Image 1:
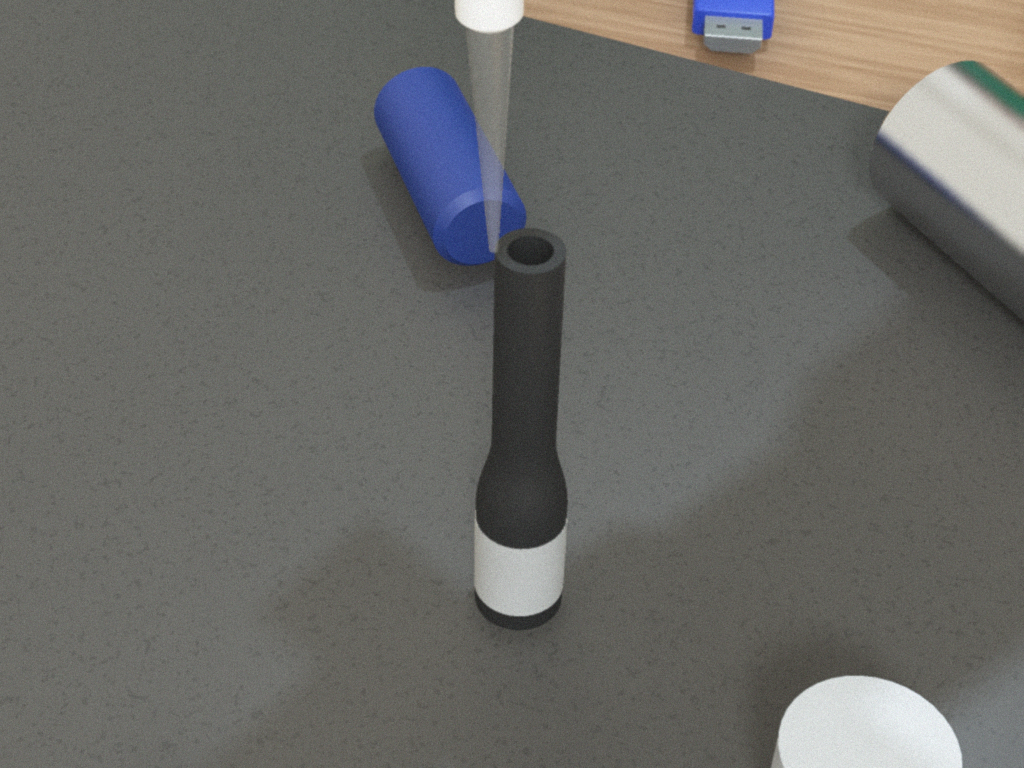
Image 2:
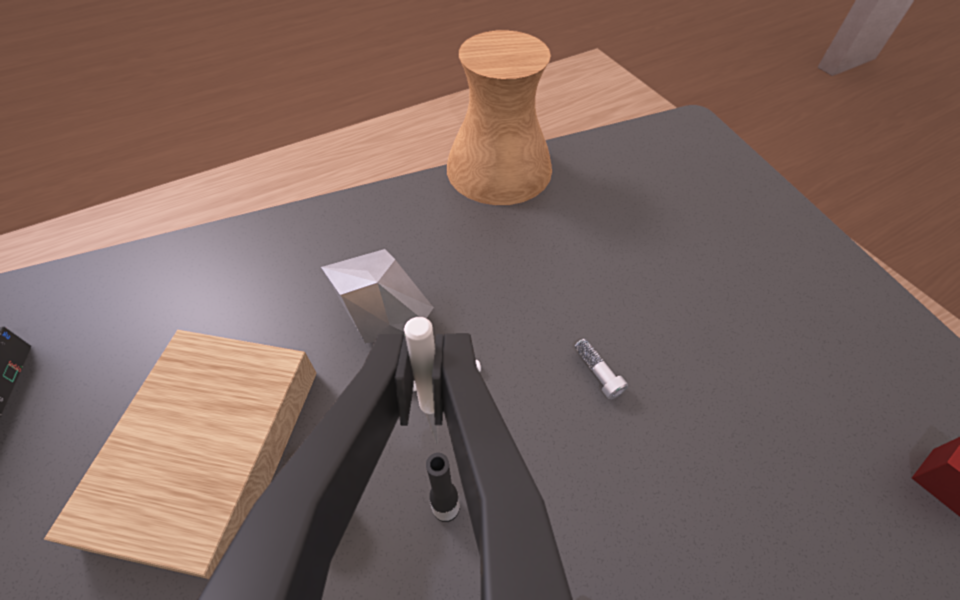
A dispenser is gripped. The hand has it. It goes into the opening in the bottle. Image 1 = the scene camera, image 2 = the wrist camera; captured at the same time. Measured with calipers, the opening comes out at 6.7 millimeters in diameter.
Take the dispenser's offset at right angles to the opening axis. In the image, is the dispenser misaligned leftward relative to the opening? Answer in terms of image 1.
Yes

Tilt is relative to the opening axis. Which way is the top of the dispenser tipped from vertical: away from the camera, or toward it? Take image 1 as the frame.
toward

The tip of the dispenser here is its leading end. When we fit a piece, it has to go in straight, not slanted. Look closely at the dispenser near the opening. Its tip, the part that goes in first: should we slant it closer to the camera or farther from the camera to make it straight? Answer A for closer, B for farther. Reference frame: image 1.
A

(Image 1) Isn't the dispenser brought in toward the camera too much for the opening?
Yes
